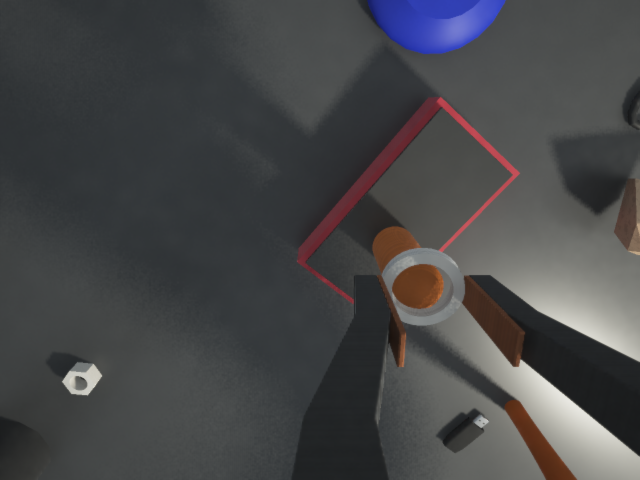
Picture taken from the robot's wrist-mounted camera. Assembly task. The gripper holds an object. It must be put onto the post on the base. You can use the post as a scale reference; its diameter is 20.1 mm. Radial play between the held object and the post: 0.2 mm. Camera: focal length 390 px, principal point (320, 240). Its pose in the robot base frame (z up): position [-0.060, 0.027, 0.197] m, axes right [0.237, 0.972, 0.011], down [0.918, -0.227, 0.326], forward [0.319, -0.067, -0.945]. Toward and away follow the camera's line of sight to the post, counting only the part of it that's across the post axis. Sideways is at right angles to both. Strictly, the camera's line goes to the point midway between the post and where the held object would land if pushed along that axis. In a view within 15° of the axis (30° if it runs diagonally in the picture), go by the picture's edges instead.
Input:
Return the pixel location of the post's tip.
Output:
(417, 290)

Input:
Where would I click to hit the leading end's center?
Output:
(420, 283)

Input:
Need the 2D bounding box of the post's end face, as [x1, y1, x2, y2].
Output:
[395, 269, 439, 309]

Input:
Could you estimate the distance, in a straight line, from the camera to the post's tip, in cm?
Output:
14.7 cm

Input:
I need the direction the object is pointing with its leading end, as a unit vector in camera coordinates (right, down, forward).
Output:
[0.12, -0.39, 0.92]

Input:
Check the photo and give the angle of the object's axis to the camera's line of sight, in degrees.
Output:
29.7

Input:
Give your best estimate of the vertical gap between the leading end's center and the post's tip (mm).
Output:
3.0

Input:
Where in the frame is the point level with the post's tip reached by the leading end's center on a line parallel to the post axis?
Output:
(418, 280)

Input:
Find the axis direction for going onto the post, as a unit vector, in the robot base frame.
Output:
[0.00, 0.00, -1.00]

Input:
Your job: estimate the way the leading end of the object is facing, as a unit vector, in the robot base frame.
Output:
[-0.03, 0.14, -0.99]

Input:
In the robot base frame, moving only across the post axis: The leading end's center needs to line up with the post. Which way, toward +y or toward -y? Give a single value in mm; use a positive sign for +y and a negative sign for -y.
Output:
-0.9

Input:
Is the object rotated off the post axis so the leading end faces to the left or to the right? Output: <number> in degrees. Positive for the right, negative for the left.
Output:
+8.3

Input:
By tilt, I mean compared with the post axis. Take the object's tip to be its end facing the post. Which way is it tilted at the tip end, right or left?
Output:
right

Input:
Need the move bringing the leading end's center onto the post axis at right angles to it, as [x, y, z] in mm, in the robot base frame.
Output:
[3.8, -0.9, 0.0]

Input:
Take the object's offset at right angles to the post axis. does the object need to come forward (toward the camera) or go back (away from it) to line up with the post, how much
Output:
back, 3.4 mm

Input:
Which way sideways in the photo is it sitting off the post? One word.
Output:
right

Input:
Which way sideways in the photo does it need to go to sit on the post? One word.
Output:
left
